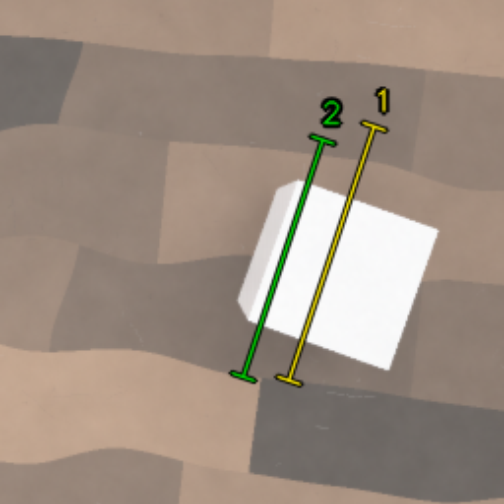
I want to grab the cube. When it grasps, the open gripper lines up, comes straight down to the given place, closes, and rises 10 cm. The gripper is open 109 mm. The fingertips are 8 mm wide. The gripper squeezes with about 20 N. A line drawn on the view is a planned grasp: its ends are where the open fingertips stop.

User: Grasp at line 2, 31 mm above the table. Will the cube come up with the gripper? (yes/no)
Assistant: yes
